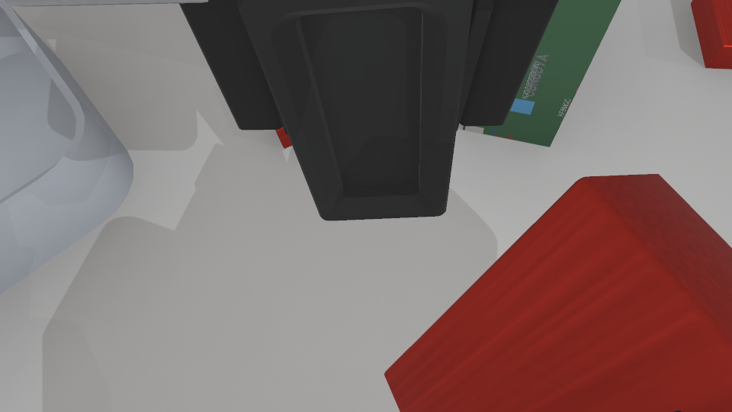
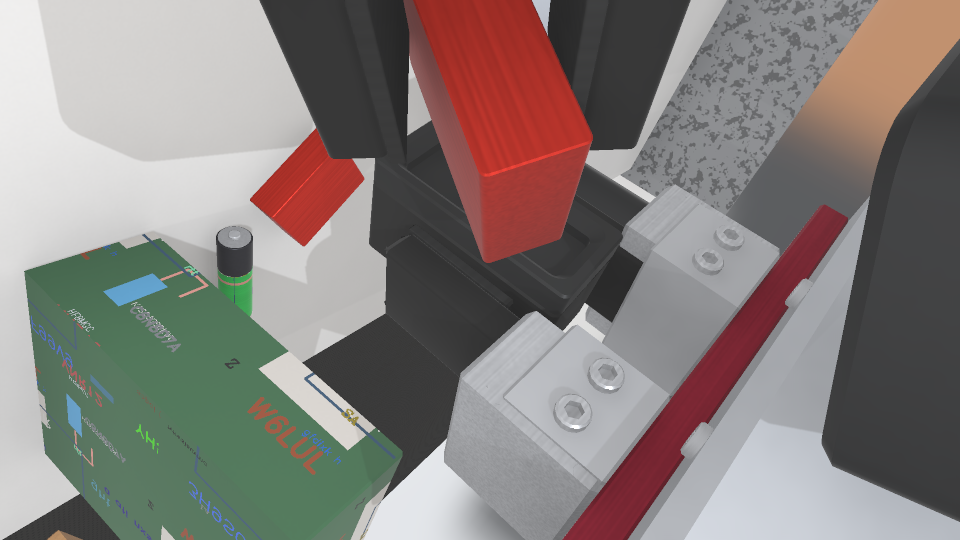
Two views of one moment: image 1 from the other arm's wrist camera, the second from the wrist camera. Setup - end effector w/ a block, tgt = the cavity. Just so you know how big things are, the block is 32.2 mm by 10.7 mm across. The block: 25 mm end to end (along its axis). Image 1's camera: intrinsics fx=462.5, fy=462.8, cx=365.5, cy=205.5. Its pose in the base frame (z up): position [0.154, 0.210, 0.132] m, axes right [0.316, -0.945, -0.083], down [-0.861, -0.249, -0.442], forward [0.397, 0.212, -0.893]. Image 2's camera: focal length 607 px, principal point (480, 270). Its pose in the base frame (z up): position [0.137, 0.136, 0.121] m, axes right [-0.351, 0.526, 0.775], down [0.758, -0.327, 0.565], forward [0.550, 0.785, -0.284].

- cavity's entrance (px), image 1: (372, 141)
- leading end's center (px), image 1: (496, 291)
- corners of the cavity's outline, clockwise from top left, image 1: (291, 31), (424, 21), (420, 206), (342, 209)
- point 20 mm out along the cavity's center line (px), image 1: (374, 310)
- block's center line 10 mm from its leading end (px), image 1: (560, 394)
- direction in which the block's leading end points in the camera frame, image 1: [-0.39, -0.76, 0.52]
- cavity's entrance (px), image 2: (499, 195)
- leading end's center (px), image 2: (482, 144)
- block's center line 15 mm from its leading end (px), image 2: (480, 78)
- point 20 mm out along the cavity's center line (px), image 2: (529, 99)
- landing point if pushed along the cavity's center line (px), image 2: (459, 233)
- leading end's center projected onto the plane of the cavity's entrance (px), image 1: (474, 132)
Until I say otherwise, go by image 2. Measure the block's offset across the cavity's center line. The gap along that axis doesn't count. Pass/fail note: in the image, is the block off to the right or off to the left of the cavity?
Off to the left
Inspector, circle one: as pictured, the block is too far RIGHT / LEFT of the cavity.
Left
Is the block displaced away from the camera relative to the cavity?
No
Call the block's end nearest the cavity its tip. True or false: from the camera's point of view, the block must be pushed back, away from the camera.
True
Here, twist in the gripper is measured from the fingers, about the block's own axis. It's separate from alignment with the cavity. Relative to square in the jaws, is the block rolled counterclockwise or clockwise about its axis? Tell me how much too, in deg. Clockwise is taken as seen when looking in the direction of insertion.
18 deg counterclockwise
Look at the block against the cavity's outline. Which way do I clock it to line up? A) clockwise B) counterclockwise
B
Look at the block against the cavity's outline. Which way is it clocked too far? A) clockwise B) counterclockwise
A
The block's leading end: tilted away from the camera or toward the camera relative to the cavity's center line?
away
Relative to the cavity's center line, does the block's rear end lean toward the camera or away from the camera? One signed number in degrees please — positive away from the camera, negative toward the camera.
-22
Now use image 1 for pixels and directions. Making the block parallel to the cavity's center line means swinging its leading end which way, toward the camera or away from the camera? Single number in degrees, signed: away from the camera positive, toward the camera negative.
-2
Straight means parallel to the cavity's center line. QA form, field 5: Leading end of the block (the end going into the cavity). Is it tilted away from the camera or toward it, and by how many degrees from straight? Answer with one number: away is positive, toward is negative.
2°
